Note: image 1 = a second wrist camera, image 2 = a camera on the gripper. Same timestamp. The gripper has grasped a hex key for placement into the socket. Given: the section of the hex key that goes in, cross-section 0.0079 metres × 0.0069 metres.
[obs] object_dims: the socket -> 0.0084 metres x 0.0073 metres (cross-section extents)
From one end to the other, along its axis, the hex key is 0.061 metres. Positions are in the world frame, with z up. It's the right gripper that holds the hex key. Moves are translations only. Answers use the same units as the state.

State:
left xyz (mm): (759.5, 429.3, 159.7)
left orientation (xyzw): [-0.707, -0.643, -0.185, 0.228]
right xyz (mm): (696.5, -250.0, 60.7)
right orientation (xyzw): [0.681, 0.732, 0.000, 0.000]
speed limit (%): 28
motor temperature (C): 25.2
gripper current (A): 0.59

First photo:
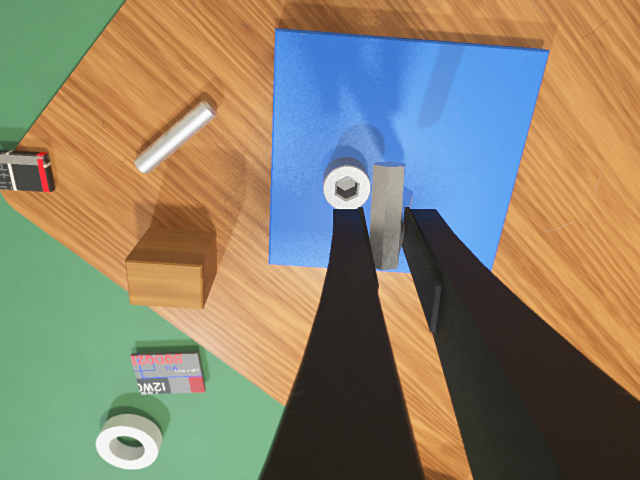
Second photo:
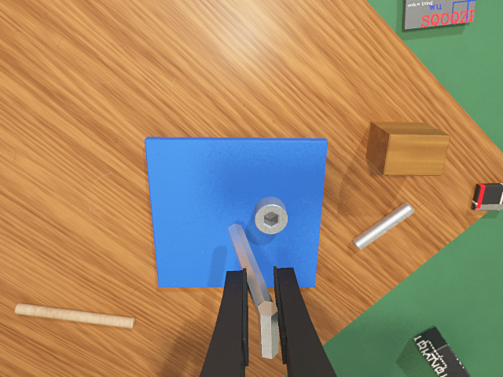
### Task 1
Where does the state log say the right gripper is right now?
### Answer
(696.5, -250.0, 60.7)

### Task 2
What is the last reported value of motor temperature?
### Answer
25.2 C
